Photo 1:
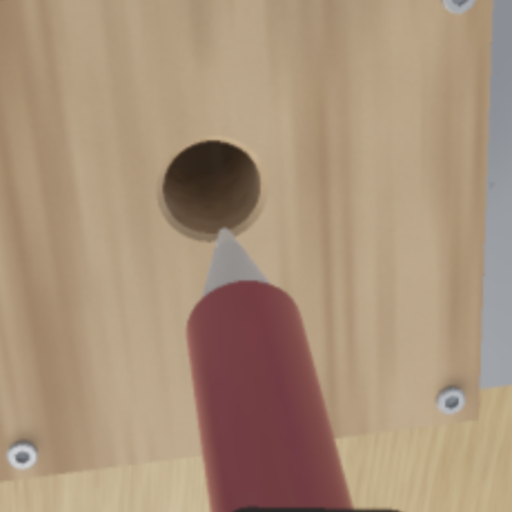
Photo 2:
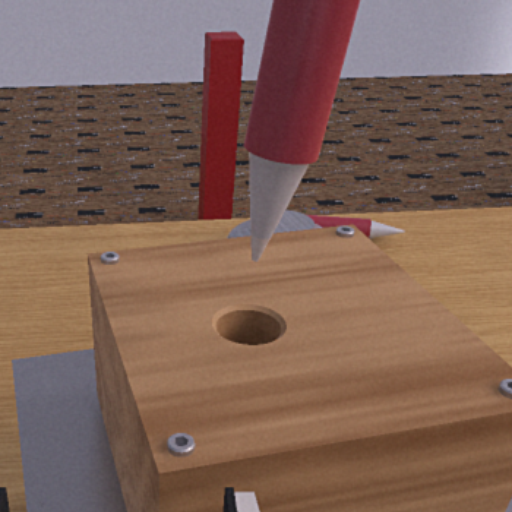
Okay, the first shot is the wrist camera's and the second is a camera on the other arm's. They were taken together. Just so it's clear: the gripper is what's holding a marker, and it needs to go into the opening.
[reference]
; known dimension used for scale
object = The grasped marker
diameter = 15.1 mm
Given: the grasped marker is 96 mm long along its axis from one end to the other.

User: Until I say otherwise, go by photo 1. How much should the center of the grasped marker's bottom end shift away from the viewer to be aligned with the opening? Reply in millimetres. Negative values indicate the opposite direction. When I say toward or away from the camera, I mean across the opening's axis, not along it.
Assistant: 0.0
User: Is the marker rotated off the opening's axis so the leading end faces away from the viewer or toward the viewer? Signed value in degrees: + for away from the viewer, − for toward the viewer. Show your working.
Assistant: If it were straight, the marker would be seen about 24° from end-on
It's seen about 31° from end-on
Its tail end leans 31 - 24 = 7° away from the viewer, so its leading end points toward the viewer
So: -7
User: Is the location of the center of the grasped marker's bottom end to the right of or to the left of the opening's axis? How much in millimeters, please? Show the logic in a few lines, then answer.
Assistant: Leading end at (224, 232), opening at (212, 190)
Gap along the axis ≈ 17.0 mm
Pushed straight in, it lands at (212, 190)
Its miss has a component of 0.4 px to the left
Scale that way ≈ 6.37 px/mm
Offset = 0.4 / 6.37 = 0.1 mm
So: 0.1 mm left
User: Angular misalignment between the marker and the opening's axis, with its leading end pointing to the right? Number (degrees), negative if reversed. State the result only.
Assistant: 2
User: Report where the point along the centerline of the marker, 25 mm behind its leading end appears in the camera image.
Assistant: (244, 331)
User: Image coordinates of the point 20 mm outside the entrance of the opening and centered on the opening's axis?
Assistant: (227, 240)
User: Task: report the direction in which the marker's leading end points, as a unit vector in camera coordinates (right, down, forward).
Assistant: [-0.13, -0.60, 0.79]
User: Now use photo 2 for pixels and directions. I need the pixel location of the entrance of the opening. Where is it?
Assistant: (248, 323)
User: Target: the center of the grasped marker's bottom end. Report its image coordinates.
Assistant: (255, 259)
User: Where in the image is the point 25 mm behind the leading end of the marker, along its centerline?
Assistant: (281, 149)
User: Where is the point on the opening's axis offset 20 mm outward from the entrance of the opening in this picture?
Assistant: (256, 247)
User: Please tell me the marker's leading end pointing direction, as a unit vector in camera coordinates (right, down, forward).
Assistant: [-0.12, 0.82, 0.56]
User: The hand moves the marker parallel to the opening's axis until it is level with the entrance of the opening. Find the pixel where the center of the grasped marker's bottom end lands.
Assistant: (249, 323)
